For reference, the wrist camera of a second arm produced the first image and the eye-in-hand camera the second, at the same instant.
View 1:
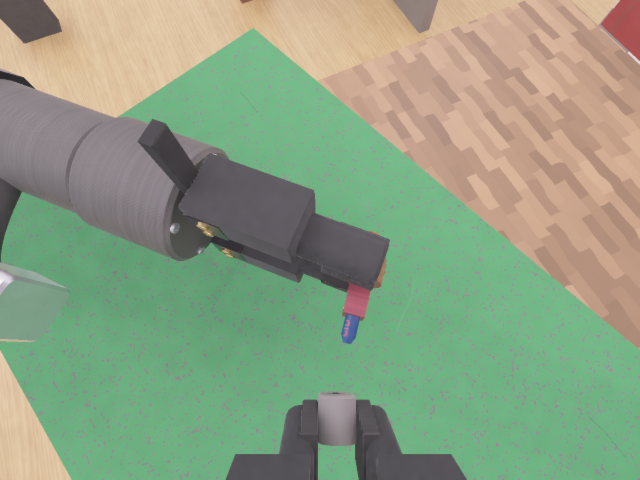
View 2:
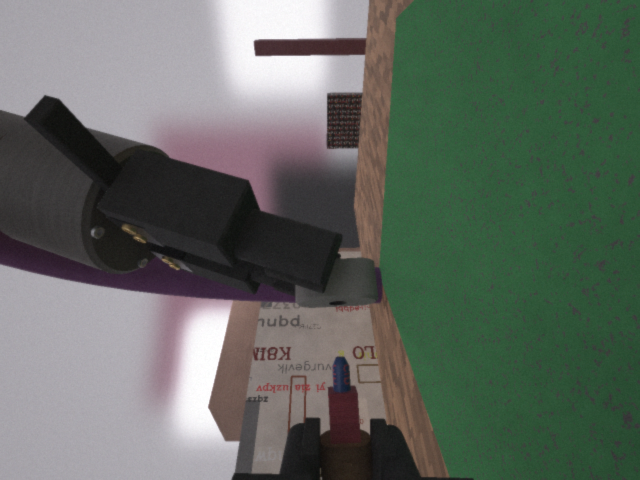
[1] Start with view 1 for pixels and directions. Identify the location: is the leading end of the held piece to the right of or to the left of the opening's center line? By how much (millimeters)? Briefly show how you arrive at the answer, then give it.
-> Tip at (346, 343), opening at (335, 393)
Gap along the axis ≈ 19.9 mm
Pushed straight in, it lands at (348, 393)
Its miss has a component of 12.5 px to the right
Scale that way ≈ 2.41 px/mm
Offset = 12.5 / 2.41 = 5.2 mm
=> 5.2 mm right
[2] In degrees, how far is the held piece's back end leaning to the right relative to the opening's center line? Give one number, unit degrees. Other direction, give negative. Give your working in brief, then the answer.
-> Tip at (346, 343)
20 mm back along its center line: (356, 299)
If it were straight, that would be at (345, 297)
The difference has a component of 11.5 px to the right
At about 2.19 px/mm, that's 11.5 / 2.19 = 5.3 mm
Its back end leans asin(5.3 / 20) = 15° that way, so its tip points to the left
=> +15
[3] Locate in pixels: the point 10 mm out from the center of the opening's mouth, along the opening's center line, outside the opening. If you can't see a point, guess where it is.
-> (335, 367)
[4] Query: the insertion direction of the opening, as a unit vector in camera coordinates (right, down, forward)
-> [0.00, 0.93, -0.36]
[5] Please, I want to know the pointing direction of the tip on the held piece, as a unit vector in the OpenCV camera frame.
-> [-0.26, 0.90, -0.35]
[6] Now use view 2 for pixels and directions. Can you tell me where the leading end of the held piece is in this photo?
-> (340, 357)
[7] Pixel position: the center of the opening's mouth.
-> (337, 303)
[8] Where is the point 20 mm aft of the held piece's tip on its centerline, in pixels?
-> (343, 412)
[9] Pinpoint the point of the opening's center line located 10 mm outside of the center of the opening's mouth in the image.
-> (339, 328)
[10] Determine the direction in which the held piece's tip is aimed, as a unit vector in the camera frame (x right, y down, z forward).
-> [-0.05, -0.99, 0.16]
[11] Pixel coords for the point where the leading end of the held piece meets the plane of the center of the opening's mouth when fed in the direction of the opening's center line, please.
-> (336, 306)
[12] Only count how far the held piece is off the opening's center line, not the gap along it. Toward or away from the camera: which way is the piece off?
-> Away from the camera
